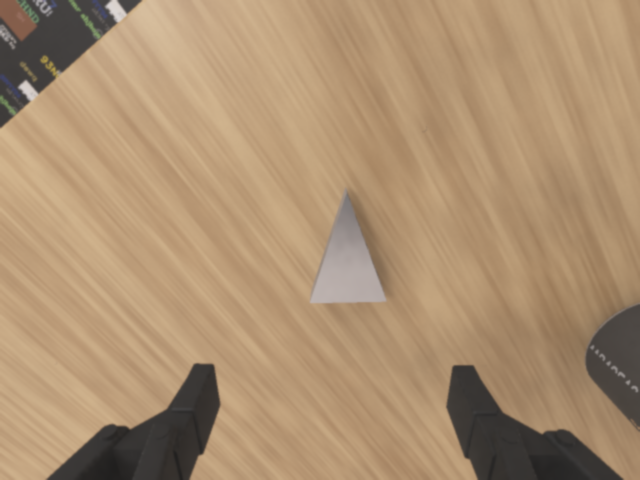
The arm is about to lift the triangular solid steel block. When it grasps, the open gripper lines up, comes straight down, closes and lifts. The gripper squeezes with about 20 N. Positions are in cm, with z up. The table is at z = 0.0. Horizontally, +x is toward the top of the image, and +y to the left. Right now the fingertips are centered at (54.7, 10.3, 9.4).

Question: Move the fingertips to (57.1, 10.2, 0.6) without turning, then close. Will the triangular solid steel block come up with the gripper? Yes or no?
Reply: Yes
